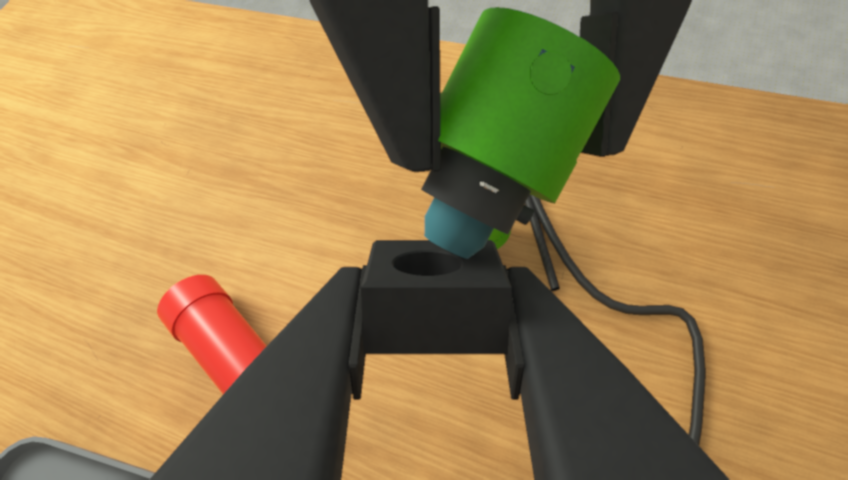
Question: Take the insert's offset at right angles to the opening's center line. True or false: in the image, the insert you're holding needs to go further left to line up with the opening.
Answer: True
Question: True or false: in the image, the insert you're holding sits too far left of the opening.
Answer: False
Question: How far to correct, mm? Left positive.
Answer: 4.0 mm
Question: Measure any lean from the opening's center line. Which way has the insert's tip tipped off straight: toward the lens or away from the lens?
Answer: Toward the lens, by 12.6°.
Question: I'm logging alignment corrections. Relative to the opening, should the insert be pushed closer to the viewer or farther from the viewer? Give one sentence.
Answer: It should be pushed closer to the viewer.
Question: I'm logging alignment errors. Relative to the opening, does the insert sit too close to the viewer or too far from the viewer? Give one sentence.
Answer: It sits too far from the viewer.
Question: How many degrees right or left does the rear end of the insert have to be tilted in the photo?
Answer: 26.8° left.
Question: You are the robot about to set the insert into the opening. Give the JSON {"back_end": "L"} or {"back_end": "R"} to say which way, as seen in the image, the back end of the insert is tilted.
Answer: {"back_end": "R"}
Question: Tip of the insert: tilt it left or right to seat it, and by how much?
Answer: Right by 26.8°
